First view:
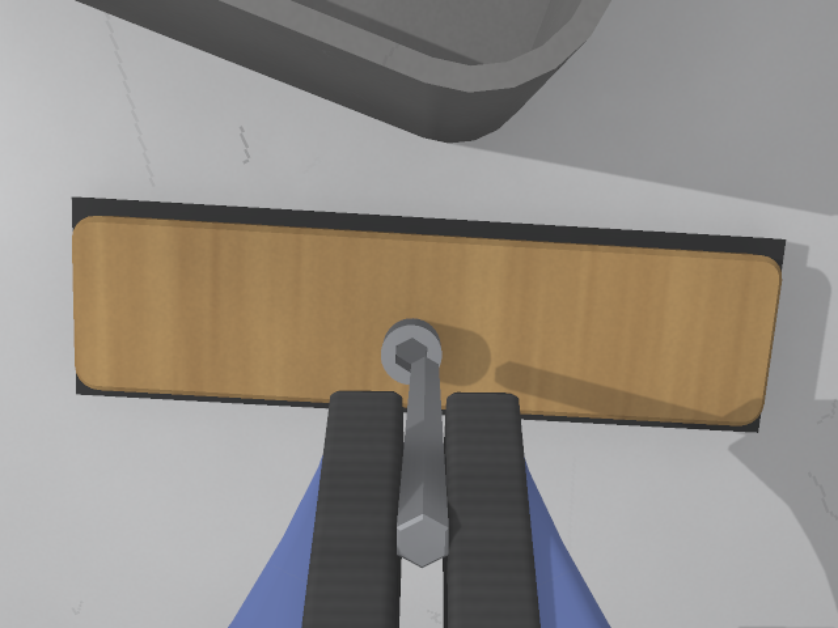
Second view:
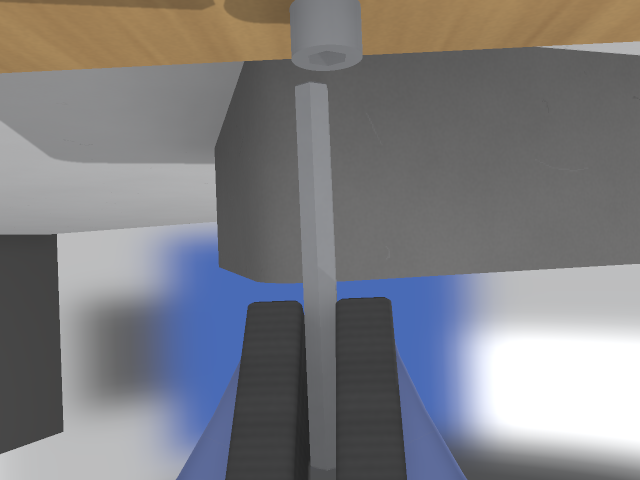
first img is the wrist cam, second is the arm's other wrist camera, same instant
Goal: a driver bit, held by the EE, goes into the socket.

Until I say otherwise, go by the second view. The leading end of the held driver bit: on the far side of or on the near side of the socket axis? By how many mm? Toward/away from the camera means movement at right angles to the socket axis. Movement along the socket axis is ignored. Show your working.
The second view: tip at [311, 86], socket at [327, 58]
The first view: tip at [424, 371], socket at [411, 355]
Let g be the gap along the axis, d the offset away from the second view's camera, and s the offset to the right in the second view
s ≈ -2.2 mm
In the second view it looks 3.3 mm out along the axis: 0.94 g + 0.35 d + 0.01 s = 3.3
In the first view it looks 2.2 mm out along the axis: 0.21 g - 0.98 d - 0.01 s = 2.2
Solving: g = 4.0 mm, d = -1.4 mm
Final answer: 1.4 mm to the near side
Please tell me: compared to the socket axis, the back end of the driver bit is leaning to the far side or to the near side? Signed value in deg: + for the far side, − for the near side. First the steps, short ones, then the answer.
If it were straight, the driver bit would be seen about 73° from end-on
It's seen about 70° from end-on
Its back end leans 73 - 70 = 3° to the near side, so its tip points to the far side
Final answer: -3
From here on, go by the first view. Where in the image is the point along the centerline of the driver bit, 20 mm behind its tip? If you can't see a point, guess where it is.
[424, 417]
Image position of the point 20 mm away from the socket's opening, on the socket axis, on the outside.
[408, 389]
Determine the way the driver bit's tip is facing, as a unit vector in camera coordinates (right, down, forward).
[0.01, -0.20, 0.98]
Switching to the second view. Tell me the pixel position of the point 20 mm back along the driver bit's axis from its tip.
[318, 239]
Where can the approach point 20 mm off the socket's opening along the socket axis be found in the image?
[332, 208]
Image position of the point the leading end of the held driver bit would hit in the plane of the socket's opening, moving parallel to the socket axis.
[310, 55]
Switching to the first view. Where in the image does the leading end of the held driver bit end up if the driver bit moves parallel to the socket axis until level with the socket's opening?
[424, 364]
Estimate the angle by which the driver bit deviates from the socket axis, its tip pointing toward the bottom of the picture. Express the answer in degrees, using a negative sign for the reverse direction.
-2
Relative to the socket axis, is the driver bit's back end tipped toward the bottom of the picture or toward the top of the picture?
down
